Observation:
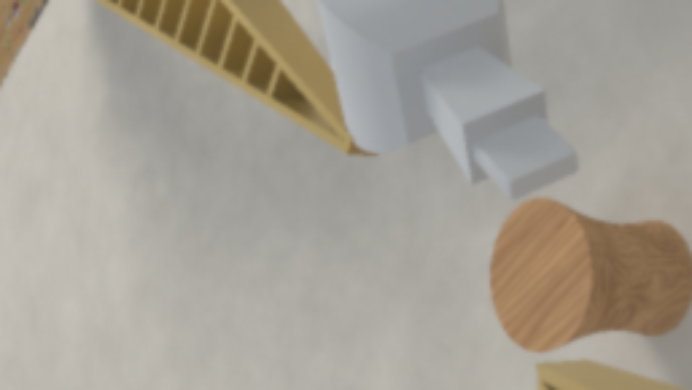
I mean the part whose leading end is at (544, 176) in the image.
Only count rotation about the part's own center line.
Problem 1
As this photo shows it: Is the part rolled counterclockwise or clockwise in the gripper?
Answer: counterclockwise

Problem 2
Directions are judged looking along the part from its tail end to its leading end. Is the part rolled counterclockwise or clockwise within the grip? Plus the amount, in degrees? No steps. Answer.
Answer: 30.8 degrees clockwise
